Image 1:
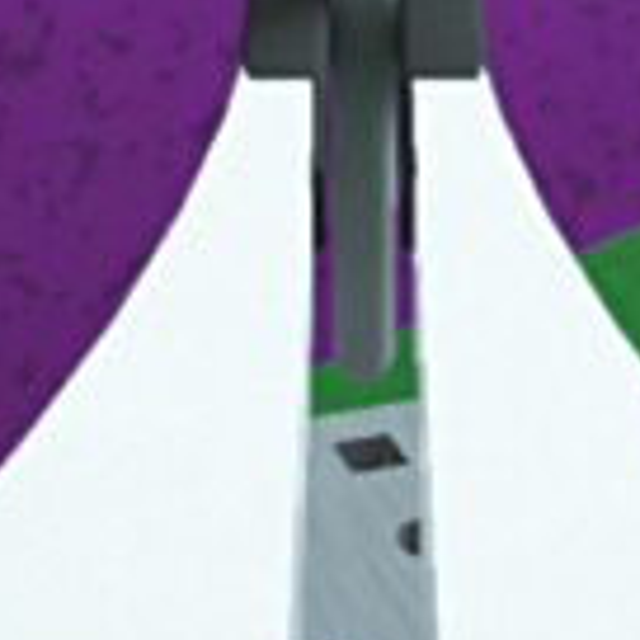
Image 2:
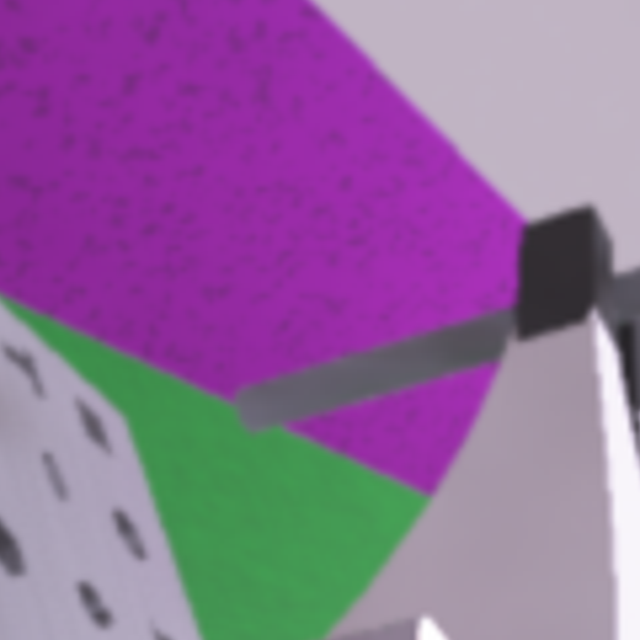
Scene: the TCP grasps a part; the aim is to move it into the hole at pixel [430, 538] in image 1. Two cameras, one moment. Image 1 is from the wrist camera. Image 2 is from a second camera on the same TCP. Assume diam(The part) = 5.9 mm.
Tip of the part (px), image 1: [363, 358]
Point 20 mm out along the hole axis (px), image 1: [435, 371]
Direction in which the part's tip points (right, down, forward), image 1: [0.00, 0.77, 0.64]
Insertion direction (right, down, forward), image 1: [-0.02, 0.95, 0.31]
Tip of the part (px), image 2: [248, 410]
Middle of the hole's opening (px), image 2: [129, 534]
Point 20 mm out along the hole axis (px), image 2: [269, 457]
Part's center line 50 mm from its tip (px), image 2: [621, 298]
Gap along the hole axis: 21 mm
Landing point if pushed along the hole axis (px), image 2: [96, 494]
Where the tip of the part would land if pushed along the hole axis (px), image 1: [360, 534]
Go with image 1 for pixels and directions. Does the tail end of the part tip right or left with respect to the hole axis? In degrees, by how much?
Left, 0.2°
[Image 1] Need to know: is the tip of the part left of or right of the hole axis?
Left
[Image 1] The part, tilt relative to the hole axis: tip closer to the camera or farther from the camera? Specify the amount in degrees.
Farther, 21.6°
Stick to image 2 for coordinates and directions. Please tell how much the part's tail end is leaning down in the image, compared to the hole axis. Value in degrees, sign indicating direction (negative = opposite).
11.2
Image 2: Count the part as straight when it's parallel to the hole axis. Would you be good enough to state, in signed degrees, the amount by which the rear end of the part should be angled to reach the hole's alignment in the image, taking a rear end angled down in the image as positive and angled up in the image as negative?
-11.2°
